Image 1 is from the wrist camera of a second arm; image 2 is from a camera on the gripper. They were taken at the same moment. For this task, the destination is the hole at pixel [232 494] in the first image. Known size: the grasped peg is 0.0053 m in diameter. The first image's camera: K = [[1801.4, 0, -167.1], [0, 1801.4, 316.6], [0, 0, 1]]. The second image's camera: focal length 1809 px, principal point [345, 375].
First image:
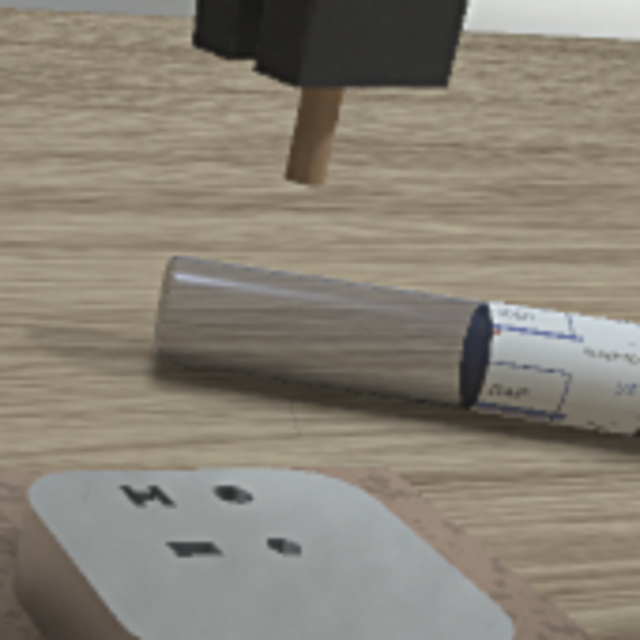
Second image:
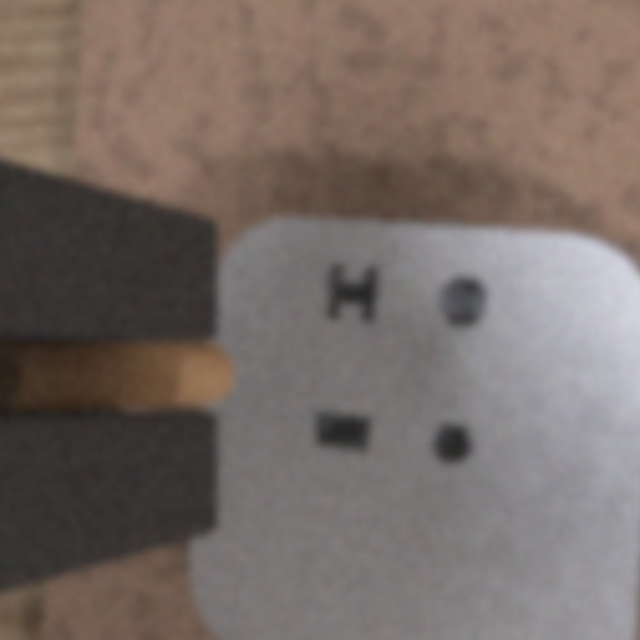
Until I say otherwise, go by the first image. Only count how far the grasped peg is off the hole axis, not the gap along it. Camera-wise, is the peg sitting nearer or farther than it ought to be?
nearer
